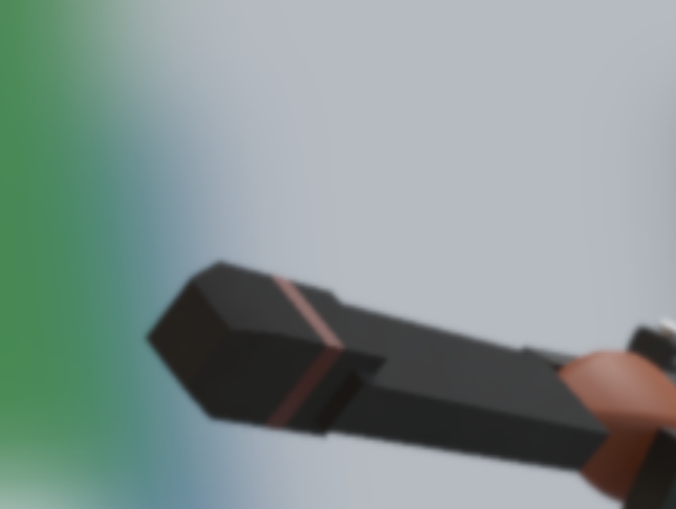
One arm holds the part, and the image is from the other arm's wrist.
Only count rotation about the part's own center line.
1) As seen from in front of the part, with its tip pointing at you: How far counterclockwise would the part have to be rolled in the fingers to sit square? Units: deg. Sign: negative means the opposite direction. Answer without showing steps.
15
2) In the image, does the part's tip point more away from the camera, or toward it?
toward
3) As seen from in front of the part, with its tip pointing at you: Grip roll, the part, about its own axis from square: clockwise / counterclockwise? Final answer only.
clockwise
